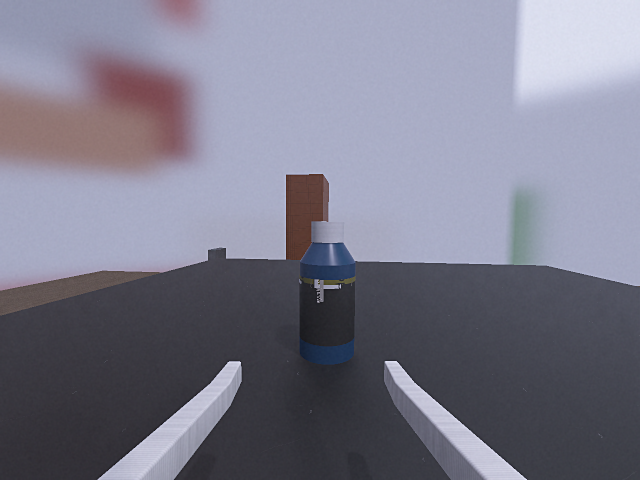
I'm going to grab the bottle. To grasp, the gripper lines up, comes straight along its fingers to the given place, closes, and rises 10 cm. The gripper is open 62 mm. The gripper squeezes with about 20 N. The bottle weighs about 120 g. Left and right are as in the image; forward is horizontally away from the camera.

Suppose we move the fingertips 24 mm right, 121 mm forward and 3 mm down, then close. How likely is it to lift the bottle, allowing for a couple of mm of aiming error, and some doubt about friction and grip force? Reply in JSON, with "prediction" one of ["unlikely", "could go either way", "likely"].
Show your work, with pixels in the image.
Open fingertips: (308, 302) and (381, 302)
Their height above the table: 46 mm
Way in: a finger hits the bottle at (308, 310).
Answer: {"prediction": "unlikely"}

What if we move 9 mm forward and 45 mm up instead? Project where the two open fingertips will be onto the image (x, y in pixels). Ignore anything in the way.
(245, 266) and (382, 267)

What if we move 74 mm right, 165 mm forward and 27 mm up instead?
(360, 260) and (422, 260)
